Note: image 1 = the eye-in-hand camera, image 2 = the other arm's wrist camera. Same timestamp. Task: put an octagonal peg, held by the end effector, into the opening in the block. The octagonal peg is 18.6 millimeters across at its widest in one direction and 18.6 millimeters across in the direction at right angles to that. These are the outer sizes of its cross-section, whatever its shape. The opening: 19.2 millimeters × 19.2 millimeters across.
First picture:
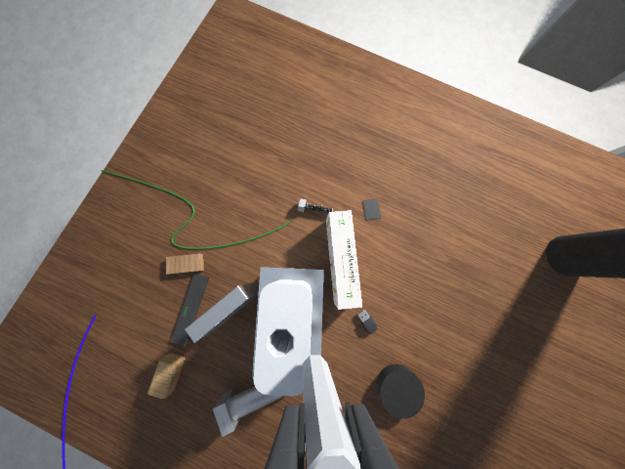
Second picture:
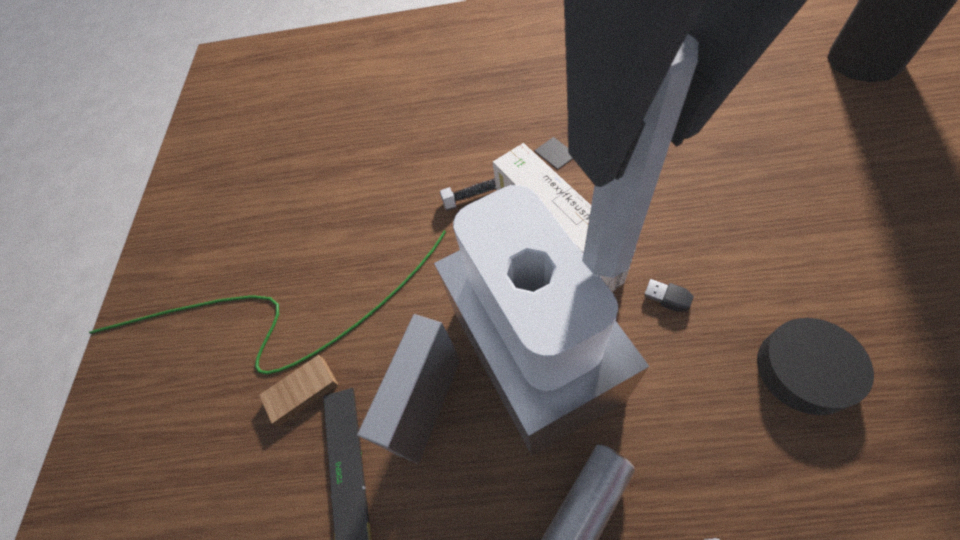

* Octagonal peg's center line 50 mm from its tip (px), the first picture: (321, 406)
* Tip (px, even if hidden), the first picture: (314, 367)
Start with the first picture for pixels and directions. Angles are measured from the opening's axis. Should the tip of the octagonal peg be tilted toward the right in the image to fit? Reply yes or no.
yes
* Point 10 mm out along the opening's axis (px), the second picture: (529, 258)
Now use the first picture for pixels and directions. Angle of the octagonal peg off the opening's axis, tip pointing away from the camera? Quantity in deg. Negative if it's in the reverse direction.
+2.0
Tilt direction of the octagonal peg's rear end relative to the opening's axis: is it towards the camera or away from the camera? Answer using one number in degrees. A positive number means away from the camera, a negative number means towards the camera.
-2.0
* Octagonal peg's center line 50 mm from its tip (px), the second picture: (626, 173)
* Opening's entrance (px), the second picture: (530, 269)
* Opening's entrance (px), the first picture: (280, 342)
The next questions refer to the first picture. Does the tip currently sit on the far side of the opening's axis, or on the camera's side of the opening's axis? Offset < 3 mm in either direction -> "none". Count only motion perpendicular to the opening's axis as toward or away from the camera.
Far side
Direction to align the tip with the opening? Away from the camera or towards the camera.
Towards
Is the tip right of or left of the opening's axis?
Right
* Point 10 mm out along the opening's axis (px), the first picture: (279, 347)
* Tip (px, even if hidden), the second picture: (605, 258)
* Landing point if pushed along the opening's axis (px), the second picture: (603, 266)
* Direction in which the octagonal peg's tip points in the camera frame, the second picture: [0.10, 0.53, 0.84]
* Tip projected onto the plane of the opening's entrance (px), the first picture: (314, 364)
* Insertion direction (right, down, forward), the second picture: [0.12, 0.49, 0.86]
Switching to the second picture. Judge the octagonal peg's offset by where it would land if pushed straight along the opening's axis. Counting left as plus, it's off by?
-30.8 mm
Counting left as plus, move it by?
30.8 mm
